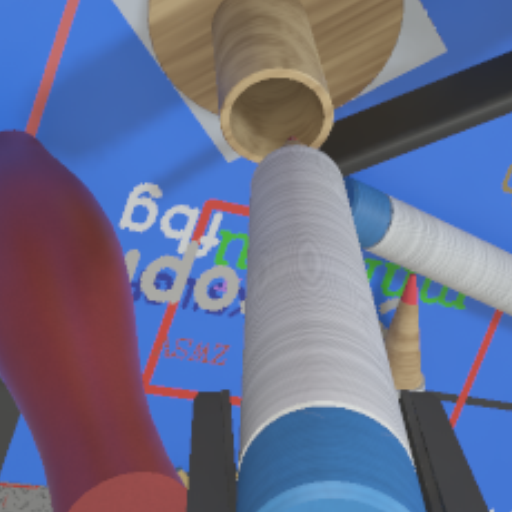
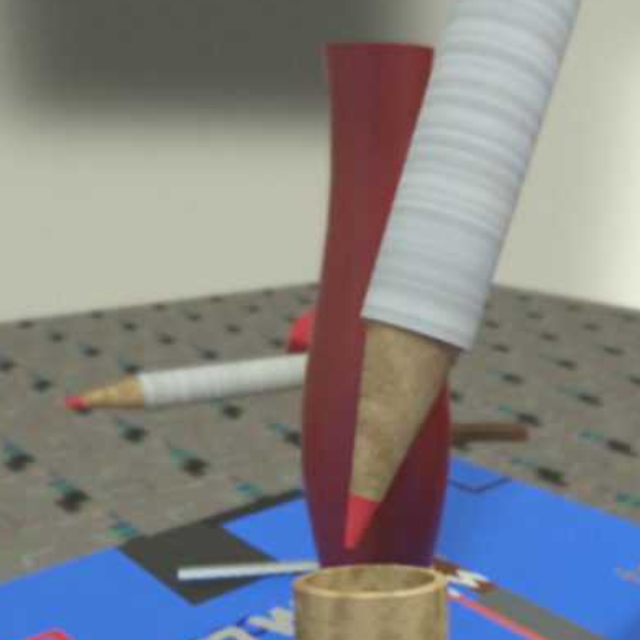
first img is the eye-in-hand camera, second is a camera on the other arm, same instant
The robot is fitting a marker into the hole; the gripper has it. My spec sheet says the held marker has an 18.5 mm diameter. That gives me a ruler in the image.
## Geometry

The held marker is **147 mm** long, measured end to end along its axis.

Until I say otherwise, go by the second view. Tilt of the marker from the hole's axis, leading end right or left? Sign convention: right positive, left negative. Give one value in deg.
-18
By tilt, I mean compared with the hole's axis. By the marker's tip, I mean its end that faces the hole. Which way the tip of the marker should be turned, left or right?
It should be turned to the right.
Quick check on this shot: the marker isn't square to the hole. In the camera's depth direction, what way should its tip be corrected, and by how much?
Toward the camera, 4°
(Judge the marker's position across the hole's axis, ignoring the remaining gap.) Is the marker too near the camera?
Yes
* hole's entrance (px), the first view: (276, 118)
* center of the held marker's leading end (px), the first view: (292, 140)
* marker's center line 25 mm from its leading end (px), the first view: (295, 172)
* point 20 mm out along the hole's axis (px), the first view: (285, 167)
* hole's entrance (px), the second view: (370, 578)
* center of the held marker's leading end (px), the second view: (349, 546)
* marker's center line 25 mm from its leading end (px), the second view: (393, 404)
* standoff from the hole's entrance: 6 mm
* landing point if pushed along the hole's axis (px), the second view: (350, 581)
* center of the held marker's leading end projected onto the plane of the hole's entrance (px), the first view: (289, 126)
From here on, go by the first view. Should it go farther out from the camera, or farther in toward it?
Farther in toward the camera, 3 mm.
